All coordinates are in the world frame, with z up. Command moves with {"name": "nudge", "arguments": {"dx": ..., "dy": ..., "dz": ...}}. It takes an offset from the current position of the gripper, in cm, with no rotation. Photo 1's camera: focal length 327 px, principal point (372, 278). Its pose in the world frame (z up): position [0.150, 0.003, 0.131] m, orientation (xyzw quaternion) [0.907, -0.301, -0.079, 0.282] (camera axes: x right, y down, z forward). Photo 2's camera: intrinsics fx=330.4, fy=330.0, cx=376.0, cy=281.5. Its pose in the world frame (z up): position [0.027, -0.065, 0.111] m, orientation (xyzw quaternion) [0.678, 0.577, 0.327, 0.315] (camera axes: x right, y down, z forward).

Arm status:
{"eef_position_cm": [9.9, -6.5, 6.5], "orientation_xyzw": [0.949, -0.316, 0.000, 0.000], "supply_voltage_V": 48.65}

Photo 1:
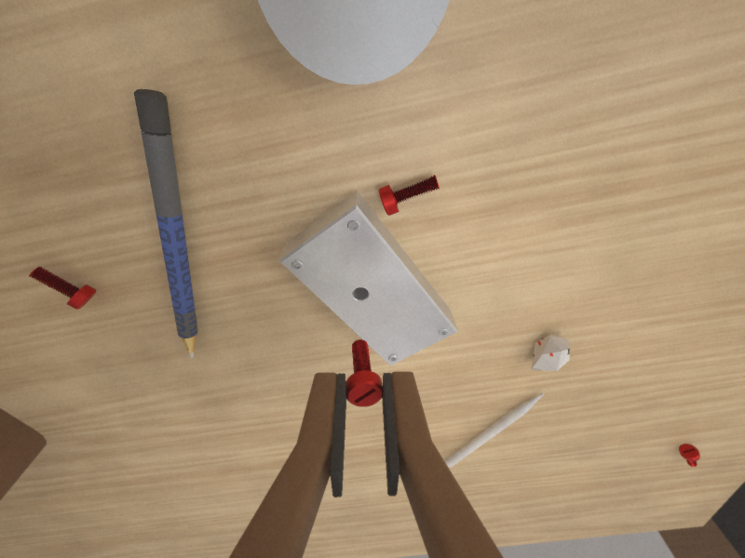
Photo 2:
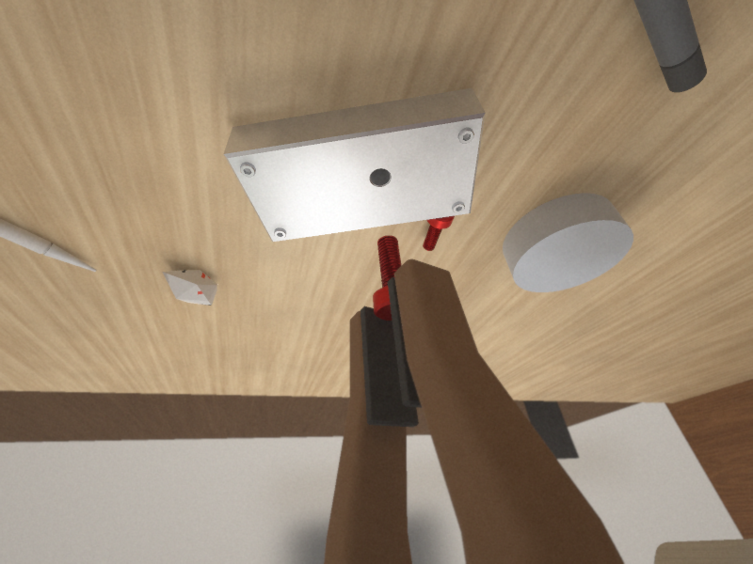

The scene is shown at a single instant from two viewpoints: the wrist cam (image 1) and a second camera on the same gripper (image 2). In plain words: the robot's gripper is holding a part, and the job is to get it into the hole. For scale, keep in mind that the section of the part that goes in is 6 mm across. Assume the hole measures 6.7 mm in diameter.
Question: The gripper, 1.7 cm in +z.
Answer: {"name": "nudge", "arguments": {"dx": 0.0, "dy": 0.0, "dz": 1.7}}
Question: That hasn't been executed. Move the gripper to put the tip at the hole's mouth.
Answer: {"name": "nudge", "arguments": {"dx": 0.1, "dy": 0.1, "dz": -3.0}}
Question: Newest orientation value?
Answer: [0.949, -0.316, 0.000, 0.000]
